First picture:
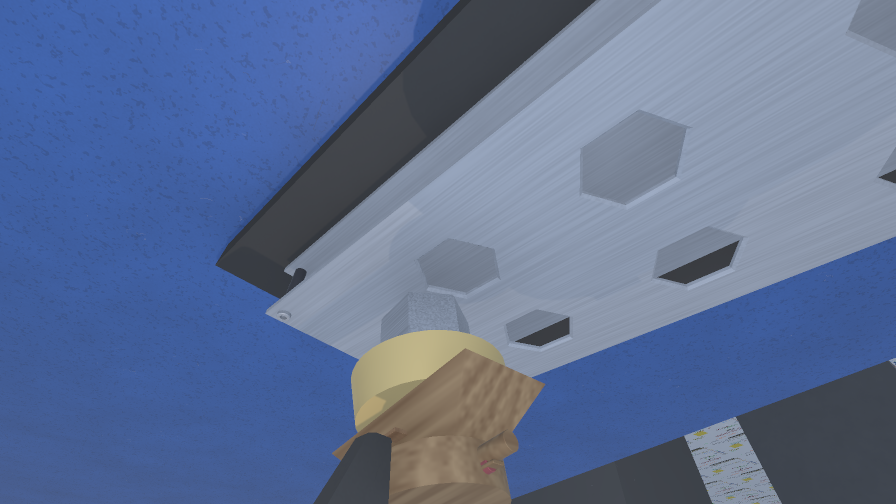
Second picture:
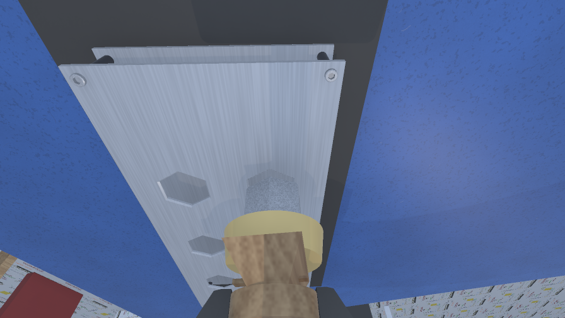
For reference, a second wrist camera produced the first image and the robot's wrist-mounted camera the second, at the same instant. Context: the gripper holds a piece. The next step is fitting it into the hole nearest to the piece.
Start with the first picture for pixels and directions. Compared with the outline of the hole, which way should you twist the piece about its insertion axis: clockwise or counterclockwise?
Twist it clockwise.
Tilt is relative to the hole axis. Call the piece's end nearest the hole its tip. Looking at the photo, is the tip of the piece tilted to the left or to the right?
To the left.
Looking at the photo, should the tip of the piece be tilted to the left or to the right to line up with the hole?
To the right.
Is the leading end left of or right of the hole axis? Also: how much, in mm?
Left, 11.1 mm
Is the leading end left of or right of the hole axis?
Left
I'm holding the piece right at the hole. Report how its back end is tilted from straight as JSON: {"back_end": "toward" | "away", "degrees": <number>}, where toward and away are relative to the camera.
{"back_end": "toward", "degrees": 5}
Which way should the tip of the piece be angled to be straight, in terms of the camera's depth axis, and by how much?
Toward the camera, 5°
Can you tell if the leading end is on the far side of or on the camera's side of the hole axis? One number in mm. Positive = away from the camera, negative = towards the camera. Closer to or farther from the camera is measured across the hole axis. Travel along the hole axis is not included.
7.7
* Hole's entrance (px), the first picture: (458, 270)
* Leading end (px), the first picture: (425, 318)
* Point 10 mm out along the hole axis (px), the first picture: (458, 292)
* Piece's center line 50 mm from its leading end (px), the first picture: (435, 478)
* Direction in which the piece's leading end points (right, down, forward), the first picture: [-0.09, -0.62, 0.78]
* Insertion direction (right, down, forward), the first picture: [0.01, -0.69, 0.73]
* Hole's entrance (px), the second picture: (270, 188)
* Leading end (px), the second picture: (274, 192)
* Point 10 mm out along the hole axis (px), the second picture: (270, 201)
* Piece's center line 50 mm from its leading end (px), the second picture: (274, 302)
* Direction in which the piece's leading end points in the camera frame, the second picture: [-0.02, -0.73, 0.68]
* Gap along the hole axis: 15.3 mm
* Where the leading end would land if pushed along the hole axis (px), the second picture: (273, 172)
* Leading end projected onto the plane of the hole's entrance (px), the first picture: (427, 284)
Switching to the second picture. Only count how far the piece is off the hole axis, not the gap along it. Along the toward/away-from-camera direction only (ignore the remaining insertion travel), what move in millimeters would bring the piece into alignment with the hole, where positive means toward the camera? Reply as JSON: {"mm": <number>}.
{"mm": -13.4}
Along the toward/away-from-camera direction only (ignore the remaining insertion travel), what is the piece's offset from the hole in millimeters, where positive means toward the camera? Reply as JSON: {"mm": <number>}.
{"mm": 13.4}
